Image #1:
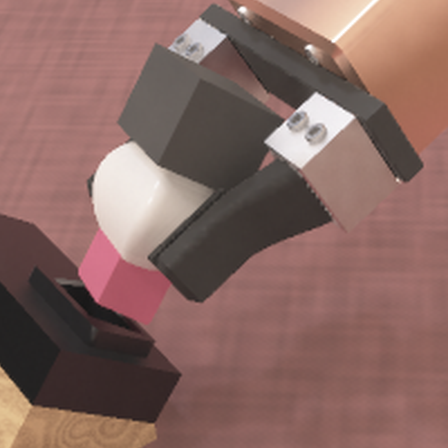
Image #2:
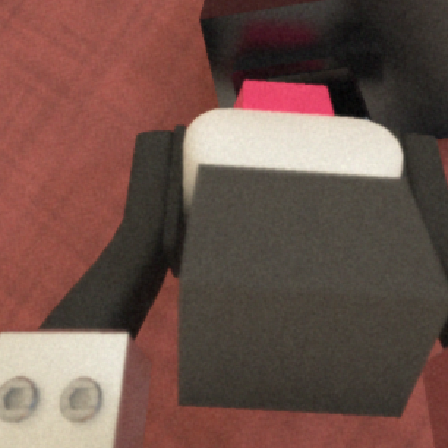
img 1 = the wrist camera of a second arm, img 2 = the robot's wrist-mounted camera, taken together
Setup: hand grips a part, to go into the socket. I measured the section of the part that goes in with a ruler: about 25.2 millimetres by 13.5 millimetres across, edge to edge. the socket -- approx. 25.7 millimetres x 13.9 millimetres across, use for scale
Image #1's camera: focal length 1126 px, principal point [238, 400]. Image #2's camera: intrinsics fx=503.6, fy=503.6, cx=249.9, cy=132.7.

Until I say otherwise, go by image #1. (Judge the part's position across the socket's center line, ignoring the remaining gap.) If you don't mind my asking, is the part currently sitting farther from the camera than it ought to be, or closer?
closer
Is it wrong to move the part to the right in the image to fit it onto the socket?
Yes
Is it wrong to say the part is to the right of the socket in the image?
No
